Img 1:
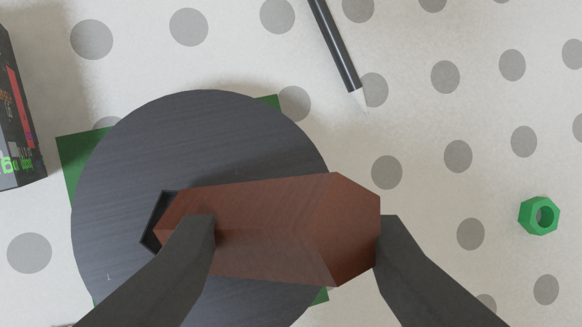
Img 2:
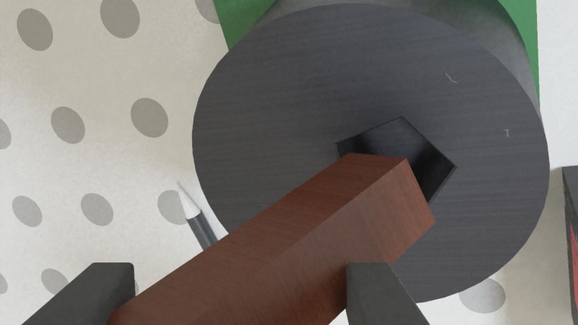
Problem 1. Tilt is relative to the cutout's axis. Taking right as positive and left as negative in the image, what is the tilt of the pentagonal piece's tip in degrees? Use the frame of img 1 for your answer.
-26°
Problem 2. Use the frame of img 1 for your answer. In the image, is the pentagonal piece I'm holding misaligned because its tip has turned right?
No
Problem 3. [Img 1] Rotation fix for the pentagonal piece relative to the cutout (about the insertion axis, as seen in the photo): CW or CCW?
CCW
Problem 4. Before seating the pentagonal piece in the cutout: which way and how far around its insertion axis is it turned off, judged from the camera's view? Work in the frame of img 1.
clockwise 15°
